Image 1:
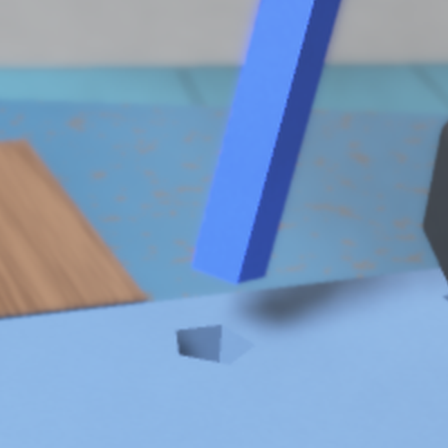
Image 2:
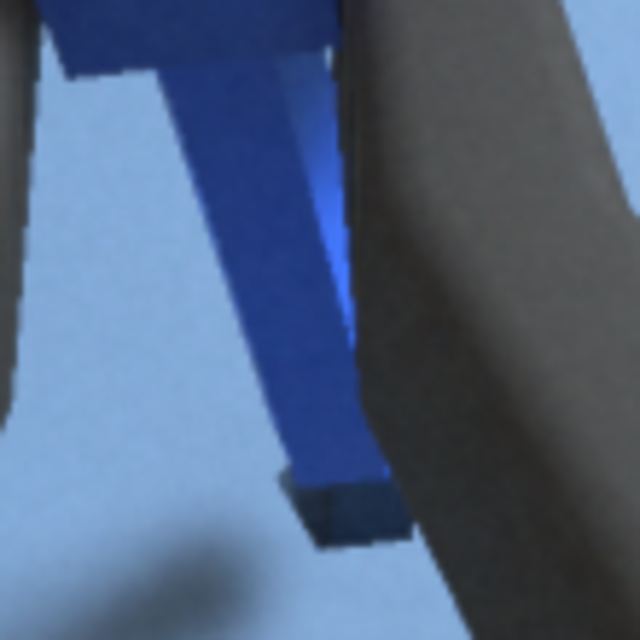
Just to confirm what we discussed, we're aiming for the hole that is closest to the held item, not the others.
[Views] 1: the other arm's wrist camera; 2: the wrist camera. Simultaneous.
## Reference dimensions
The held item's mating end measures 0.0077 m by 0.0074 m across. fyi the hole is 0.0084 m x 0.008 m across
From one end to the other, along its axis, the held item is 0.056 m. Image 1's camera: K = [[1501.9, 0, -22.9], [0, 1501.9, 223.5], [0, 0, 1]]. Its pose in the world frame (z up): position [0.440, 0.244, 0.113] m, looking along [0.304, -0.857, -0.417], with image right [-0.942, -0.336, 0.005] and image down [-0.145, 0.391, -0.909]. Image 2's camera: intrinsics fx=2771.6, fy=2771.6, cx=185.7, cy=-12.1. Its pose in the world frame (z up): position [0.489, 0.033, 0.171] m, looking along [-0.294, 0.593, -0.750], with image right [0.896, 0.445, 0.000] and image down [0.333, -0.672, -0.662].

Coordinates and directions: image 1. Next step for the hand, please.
Tilt the held item's tail end 10 degrees left and 6 degrees toward the camera, pivoting on its bottom. Twist it 8 degrees counterclockwise, as seen from its tail end. Move the held item 1 mm left and 1 mm toward the camera. Then slide it straight in.
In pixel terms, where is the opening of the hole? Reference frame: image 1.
(212, 343)
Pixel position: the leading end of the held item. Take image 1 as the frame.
(225, 267)
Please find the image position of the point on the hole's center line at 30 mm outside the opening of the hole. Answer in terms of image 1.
(234, 63)
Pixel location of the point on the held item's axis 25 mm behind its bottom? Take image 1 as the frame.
(289, 27)
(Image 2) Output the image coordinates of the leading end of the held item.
(341, 427)
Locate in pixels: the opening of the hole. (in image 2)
(353, 489)
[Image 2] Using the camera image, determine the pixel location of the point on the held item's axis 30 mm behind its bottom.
(242, 92)
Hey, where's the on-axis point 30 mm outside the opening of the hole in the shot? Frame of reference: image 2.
(382, 152)
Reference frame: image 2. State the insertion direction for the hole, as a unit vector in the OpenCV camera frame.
[0.00, 0.66, 0.75]
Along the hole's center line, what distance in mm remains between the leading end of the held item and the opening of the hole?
8 mm
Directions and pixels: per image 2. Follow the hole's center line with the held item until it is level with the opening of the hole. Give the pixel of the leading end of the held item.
(334, 506)
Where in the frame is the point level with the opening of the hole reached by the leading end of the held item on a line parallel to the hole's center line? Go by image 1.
(219, 337)
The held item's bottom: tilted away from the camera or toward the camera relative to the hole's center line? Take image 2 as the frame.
away
